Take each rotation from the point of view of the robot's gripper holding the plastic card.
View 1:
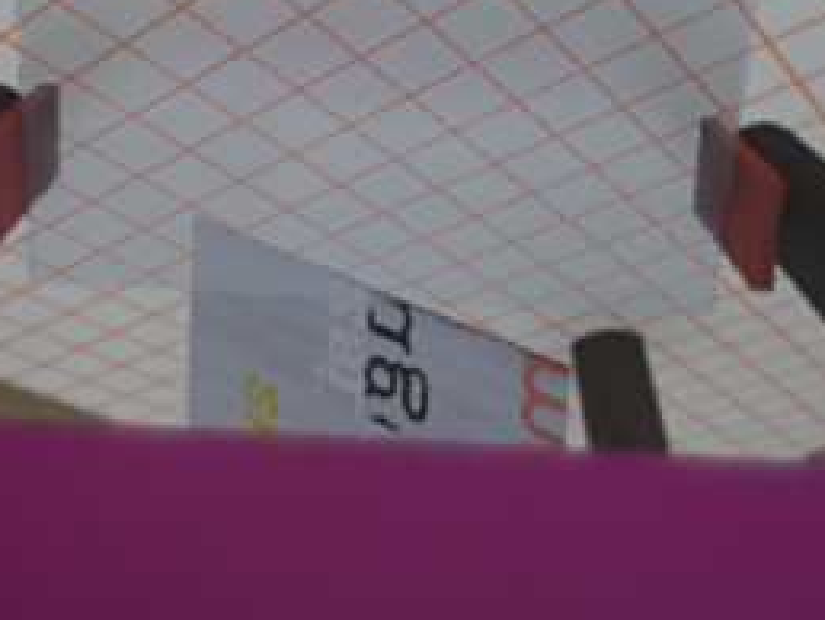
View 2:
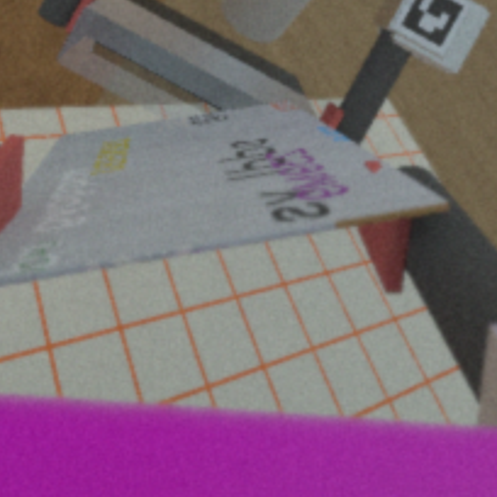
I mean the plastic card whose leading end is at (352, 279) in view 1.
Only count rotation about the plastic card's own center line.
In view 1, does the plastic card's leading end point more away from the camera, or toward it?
toward

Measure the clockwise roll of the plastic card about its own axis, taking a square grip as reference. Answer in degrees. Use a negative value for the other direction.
-12
